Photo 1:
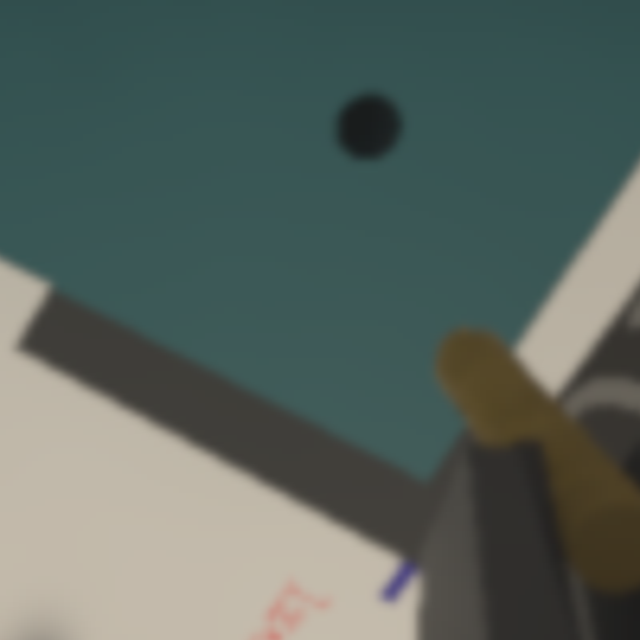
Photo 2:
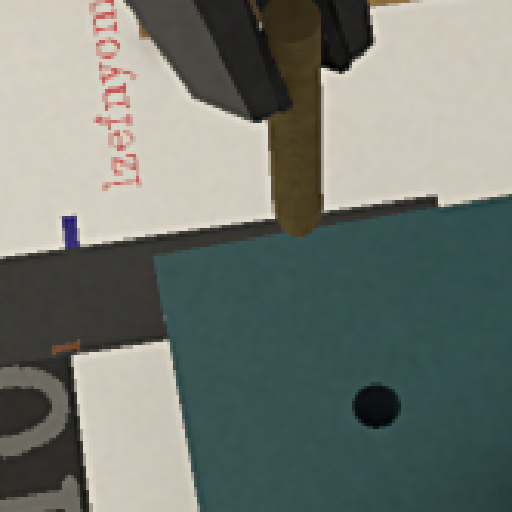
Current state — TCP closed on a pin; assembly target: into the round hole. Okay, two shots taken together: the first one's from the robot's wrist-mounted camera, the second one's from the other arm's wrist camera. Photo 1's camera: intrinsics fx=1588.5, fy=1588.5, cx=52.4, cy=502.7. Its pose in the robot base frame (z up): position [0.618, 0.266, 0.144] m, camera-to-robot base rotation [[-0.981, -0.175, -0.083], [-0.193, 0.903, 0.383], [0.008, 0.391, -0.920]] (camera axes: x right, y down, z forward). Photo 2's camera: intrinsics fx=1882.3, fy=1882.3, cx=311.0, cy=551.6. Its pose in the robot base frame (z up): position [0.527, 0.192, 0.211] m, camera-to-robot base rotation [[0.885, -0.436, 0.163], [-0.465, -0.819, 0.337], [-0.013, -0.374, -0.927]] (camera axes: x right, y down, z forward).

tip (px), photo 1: (461, 350)
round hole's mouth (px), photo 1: (368, 127)
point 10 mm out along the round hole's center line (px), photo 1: (390, 146)
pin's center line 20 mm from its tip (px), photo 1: (534, 440)
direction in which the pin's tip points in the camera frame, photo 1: [-0.01, -0.39, 0.92]
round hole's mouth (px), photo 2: (376, 405)
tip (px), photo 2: (298, 224)
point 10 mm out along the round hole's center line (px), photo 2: (377, 369)
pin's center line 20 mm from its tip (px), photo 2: (294, 122)
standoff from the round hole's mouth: 31.1 mm
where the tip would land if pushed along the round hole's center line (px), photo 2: (303, 351)
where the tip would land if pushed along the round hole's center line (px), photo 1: (383, 253)
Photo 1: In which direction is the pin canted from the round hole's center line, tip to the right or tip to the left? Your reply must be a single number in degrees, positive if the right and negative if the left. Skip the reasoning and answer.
0.0
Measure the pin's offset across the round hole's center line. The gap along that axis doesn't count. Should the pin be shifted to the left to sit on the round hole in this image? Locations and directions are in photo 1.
Yes
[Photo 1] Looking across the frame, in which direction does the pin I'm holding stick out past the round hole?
To the right.
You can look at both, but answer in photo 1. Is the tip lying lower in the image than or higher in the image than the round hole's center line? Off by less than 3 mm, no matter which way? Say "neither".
lower
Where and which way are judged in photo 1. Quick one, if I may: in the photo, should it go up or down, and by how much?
Up, 12.1 mm
